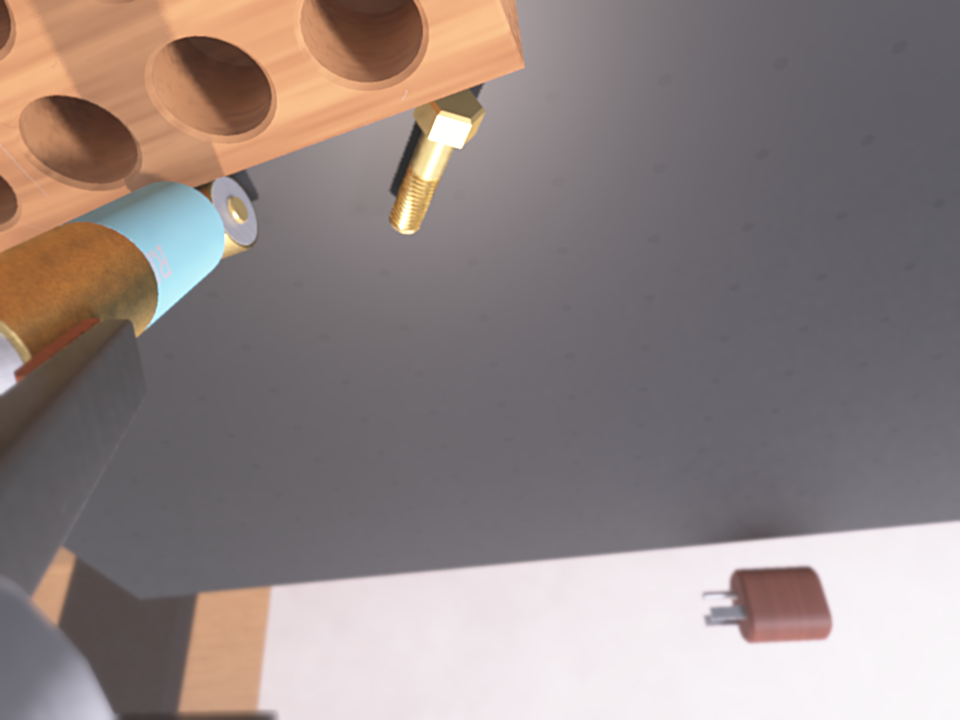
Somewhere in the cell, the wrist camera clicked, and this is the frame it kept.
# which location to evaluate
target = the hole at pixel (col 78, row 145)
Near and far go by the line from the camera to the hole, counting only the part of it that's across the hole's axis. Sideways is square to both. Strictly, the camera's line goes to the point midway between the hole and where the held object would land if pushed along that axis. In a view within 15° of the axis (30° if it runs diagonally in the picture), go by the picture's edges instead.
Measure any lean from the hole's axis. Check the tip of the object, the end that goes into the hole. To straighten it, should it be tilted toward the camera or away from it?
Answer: Toward the camera
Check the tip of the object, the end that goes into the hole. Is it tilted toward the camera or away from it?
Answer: Away from it
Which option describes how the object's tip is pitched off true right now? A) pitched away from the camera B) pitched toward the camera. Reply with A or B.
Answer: A
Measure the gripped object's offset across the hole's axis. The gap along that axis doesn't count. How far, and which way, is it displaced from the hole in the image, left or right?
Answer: 19 mm right
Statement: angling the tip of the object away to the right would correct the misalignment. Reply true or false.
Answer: false
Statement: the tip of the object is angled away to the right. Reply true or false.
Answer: true
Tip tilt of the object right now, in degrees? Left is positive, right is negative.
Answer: -18°
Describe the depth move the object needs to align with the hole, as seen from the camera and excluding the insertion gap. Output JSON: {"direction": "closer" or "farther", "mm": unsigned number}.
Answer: {"direction": "closer", "mm": 4}
